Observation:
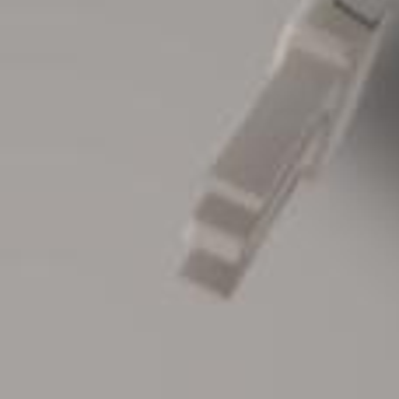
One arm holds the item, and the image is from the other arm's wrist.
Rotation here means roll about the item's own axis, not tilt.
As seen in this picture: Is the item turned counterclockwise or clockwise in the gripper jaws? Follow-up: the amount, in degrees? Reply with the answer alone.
Counterclockwise, 12°
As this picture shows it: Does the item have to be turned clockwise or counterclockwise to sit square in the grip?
Clockwise
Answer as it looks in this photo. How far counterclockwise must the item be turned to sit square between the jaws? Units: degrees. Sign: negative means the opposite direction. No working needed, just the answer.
-12
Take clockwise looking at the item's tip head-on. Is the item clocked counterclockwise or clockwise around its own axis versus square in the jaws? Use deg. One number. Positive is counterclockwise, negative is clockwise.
12
